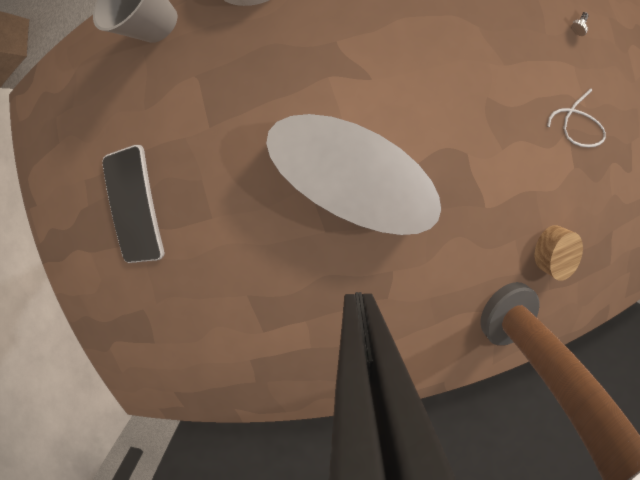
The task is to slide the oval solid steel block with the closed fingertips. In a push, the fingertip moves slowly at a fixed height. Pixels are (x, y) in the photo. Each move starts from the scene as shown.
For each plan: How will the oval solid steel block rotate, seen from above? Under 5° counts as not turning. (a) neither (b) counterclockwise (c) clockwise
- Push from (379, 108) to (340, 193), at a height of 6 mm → b
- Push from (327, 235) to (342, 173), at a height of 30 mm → c
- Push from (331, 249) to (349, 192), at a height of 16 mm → a
